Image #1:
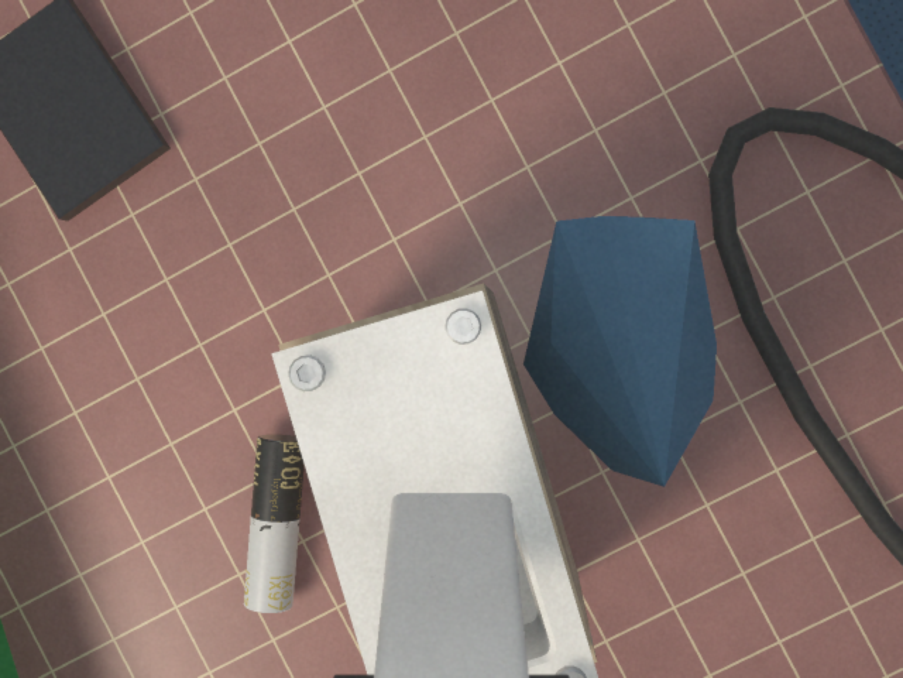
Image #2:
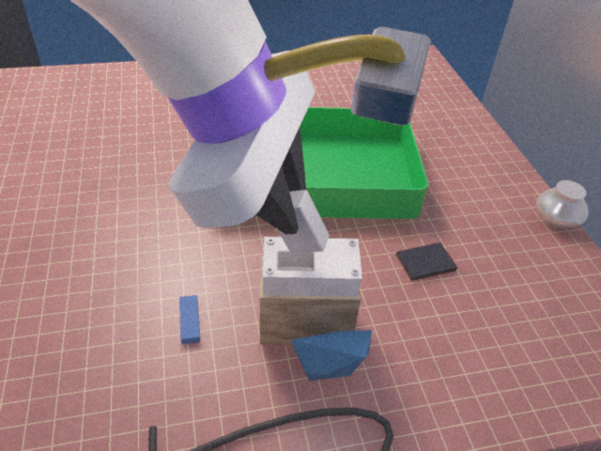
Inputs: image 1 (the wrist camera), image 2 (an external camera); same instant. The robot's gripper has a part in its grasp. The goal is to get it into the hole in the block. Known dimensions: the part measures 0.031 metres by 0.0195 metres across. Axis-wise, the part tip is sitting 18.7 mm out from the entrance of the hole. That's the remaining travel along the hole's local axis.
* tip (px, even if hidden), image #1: (451, 564)
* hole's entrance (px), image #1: (480, 591)
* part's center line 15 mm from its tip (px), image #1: (451, 628)
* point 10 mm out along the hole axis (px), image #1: (483, 605)
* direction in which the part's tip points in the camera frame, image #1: [0.00, -0.44, 0.90]
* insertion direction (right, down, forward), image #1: [-0.02, 0.01, 1.00]
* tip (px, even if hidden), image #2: (310, 244)
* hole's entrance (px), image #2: (295, 260)
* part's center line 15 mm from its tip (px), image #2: (303, 232)
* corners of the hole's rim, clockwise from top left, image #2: (277, 251), (314, 251), (314, 270), (277, 270)
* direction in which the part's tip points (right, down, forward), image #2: [0.38, 0.70, 0.61]
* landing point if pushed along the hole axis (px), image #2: (308, 258)
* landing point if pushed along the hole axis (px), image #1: (449, 541)

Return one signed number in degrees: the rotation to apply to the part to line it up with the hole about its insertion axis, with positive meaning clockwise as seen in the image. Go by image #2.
-16

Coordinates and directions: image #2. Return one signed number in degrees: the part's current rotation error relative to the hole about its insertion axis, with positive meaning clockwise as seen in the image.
16

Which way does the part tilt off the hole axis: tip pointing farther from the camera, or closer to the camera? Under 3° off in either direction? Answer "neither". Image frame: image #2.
closer

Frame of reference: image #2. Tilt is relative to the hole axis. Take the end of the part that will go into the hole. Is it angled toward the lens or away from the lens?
Toward the lens

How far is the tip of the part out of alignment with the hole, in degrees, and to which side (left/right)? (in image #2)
26 degrees, right

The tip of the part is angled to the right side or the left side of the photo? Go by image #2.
It is angled to the right side.

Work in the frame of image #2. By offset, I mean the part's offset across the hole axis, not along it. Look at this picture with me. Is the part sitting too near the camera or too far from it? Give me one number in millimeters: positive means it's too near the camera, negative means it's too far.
-3.8 mm
